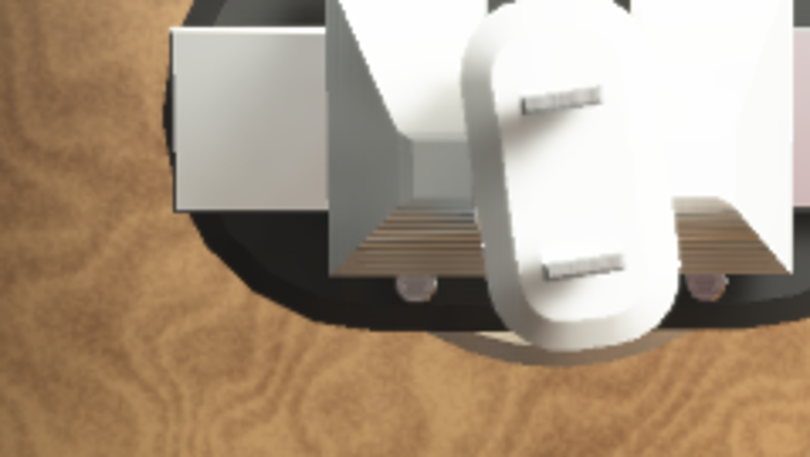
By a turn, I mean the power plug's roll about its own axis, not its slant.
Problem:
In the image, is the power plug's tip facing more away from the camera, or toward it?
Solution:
Toward
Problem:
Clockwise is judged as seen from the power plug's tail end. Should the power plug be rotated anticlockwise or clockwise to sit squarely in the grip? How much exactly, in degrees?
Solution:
Anticlockwise, 7.4°
